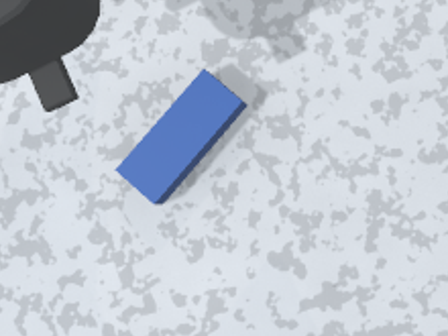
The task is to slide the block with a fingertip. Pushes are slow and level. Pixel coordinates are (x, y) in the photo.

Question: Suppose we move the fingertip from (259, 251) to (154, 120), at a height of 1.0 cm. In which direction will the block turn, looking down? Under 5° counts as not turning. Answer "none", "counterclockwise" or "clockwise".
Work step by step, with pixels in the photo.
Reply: In the photo, it goes mostly up.
The center of mass is at (183, 136).
The push's line passes left of the center of mass.
Pushing up, left of the center of mass, turns it clockwise.
Answer: clockwise
